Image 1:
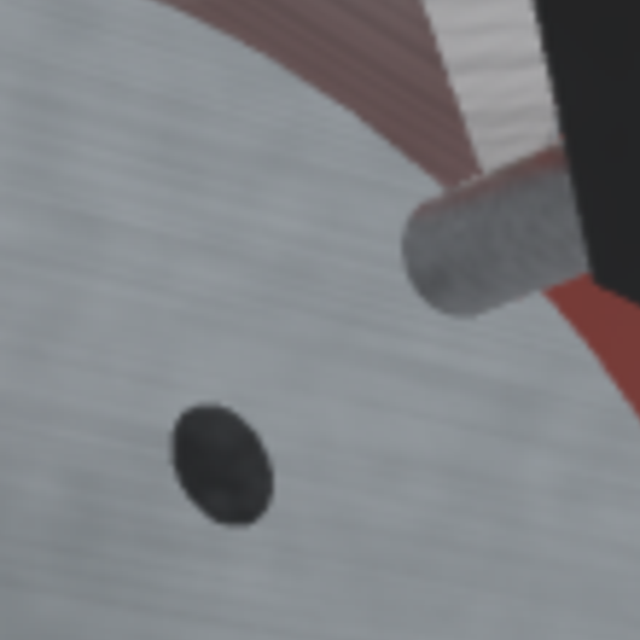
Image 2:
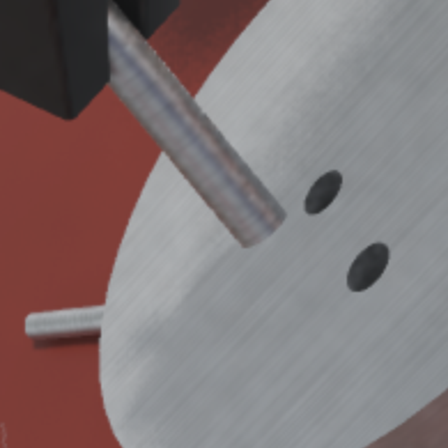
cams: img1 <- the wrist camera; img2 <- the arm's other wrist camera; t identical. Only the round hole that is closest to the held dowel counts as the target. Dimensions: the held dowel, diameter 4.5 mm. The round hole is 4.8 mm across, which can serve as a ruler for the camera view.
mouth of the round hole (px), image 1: (222, 465)
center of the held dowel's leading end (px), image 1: (456, 255)
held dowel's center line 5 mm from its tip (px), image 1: (532, 224)
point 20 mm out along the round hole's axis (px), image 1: (604, 256)
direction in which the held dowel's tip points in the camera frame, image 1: [-0.53, 0.20, 0.83]
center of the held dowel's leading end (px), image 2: (263, 229)
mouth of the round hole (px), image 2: (367, 267)
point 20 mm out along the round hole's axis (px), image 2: (188, 136)
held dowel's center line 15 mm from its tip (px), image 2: (145, 85)
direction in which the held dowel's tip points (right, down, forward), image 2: [0.64, 0.76, 0.13]
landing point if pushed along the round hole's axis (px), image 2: (368, 304)
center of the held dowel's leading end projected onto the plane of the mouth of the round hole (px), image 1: (245, 374)

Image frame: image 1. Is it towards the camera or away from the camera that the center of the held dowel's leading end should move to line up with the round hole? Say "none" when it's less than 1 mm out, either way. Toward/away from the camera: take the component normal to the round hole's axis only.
towards

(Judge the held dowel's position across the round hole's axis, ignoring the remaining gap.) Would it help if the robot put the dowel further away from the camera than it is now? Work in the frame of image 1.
No

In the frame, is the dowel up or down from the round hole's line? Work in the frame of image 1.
It's up from the line in the frame.

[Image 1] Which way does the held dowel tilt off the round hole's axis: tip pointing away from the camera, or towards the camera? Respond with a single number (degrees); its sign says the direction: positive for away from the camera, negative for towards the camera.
16

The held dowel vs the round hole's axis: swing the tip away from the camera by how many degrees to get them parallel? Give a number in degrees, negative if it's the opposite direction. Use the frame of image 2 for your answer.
9

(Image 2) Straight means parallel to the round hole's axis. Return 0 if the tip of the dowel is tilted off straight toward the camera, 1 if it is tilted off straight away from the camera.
0
